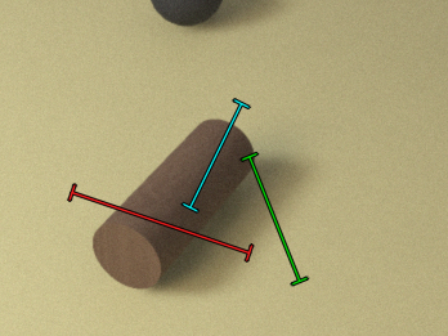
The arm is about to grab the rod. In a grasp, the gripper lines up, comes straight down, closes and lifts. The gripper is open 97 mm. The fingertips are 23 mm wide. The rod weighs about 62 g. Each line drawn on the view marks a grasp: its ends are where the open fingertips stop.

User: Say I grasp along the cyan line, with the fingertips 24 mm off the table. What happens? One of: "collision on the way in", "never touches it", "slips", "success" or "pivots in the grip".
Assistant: collision on the way in
